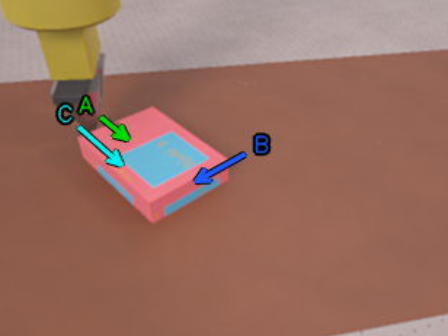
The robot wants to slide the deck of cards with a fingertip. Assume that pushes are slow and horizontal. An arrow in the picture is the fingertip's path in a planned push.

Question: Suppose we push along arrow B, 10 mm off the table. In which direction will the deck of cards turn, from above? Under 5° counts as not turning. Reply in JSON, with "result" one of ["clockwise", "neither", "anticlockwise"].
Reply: {"result": "clockwise"}
